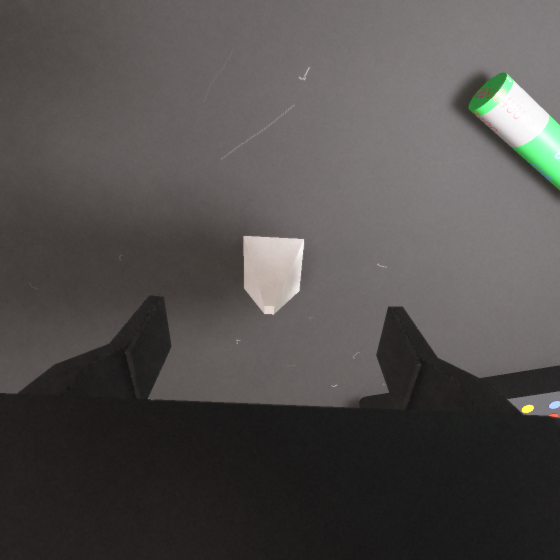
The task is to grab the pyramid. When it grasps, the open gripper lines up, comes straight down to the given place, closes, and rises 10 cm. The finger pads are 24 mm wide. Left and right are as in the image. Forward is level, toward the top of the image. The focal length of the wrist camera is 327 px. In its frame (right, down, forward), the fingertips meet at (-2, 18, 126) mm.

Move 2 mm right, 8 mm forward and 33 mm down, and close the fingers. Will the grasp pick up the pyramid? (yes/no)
yes
